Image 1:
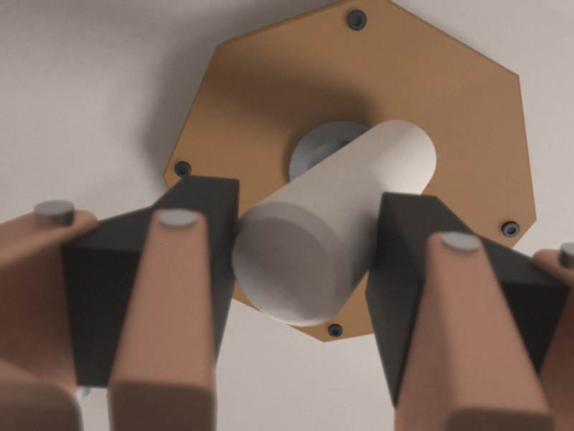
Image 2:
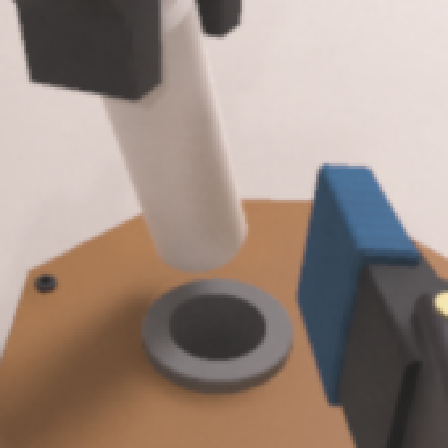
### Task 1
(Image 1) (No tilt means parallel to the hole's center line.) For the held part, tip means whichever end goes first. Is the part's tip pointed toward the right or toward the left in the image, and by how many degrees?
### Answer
Toward the right, 18°

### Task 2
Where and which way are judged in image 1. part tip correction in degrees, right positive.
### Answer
-18

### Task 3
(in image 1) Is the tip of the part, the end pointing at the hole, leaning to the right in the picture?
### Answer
Yes

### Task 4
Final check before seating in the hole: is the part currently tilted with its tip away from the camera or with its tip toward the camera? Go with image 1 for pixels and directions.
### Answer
It is tilted with its tip 7° away from the camera.

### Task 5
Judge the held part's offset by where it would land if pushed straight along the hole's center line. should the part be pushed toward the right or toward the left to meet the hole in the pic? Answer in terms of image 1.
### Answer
toward the left

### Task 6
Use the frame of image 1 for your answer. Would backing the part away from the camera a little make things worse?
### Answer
No

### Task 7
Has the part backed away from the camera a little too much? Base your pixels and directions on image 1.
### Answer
No
